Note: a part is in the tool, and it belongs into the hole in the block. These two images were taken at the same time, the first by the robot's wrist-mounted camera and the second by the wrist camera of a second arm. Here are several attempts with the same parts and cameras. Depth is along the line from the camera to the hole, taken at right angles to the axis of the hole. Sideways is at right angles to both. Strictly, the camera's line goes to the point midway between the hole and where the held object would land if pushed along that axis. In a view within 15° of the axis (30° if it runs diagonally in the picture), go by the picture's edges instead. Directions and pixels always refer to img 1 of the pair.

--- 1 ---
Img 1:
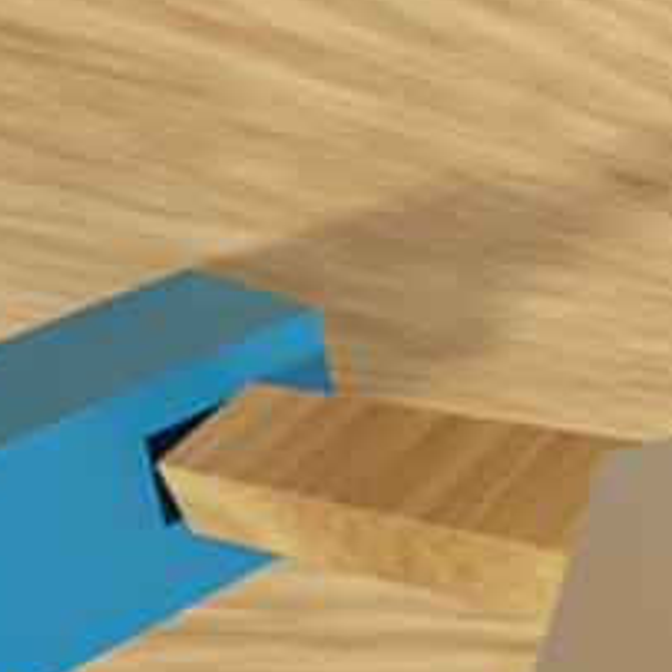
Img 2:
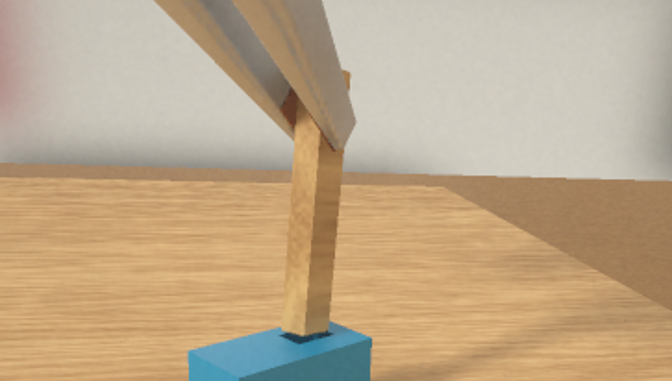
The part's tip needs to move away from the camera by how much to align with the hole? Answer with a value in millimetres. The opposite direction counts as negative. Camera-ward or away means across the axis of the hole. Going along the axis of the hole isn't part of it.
+1

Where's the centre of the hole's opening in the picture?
[217, 453]

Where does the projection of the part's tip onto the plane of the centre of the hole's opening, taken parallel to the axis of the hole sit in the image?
[213, 452]

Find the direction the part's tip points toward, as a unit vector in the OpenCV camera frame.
[-0.75, 0.05, 0.66]

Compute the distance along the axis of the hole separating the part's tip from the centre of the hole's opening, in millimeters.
1 mm

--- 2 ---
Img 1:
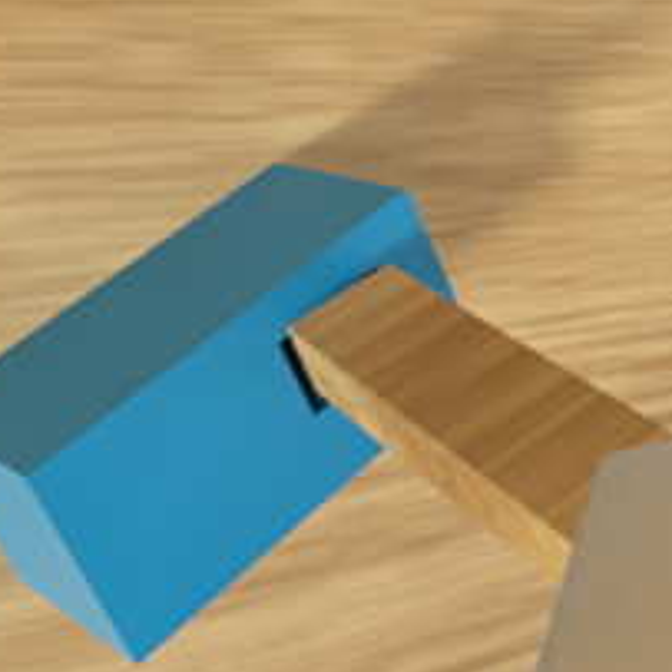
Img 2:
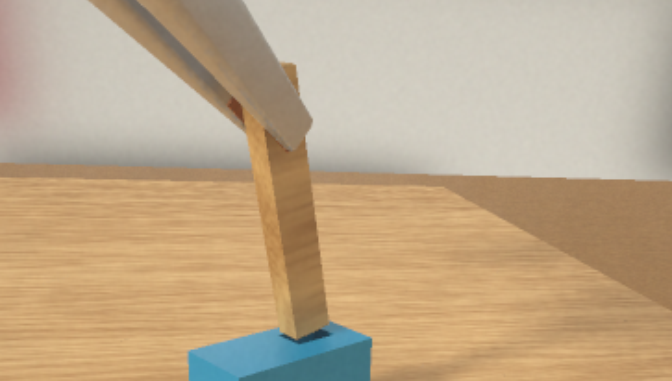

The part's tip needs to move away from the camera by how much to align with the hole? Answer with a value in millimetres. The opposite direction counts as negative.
+1

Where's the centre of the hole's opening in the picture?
[346, 340]

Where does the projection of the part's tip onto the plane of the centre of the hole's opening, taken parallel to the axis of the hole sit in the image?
[344, 323]

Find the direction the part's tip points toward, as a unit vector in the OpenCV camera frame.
[-0.54, -0.13, 0.83]

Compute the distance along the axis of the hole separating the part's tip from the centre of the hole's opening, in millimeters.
1 mm

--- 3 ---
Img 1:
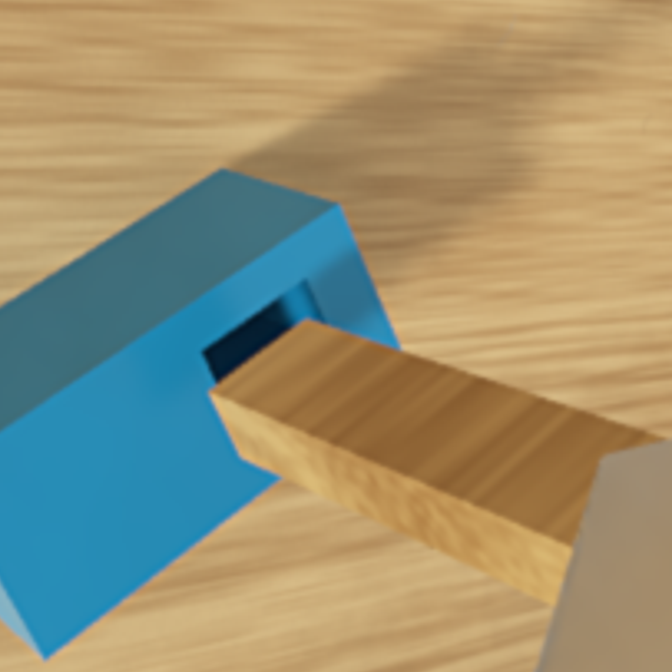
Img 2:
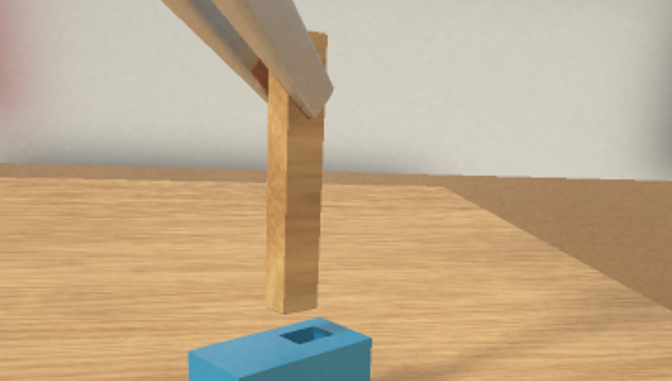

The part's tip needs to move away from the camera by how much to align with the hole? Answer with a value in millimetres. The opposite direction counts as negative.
+4

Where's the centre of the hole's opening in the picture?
[271, 350]

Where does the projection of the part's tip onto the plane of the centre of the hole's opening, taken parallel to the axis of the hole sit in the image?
[229, 365]

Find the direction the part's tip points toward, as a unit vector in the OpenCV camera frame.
[-0.67, -0.05, 0.74]

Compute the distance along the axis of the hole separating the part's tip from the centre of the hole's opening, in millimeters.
10 mm

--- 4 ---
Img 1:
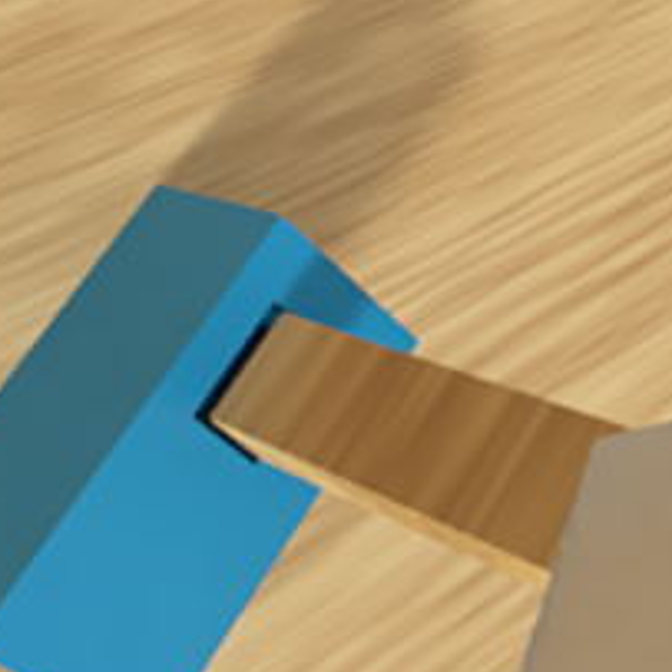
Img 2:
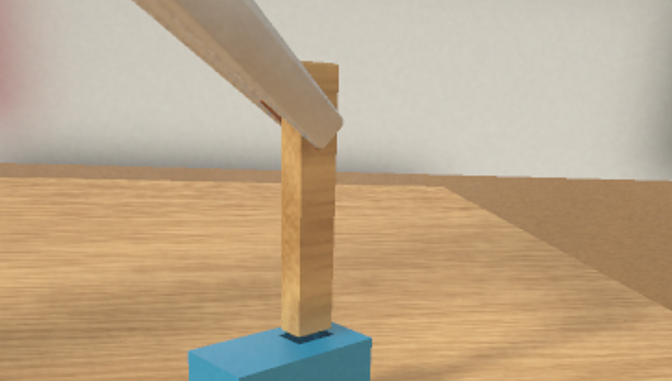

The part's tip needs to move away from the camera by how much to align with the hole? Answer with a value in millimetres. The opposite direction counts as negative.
0

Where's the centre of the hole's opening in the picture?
[264, 382]

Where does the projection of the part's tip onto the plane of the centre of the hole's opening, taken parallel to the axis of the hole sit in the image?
[263, 381]

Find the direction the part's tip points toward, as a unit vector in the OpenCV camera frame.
[-0.67, -0.05, 0.74]

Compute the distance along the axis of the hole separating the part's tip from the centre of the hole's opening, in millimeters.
2 mm
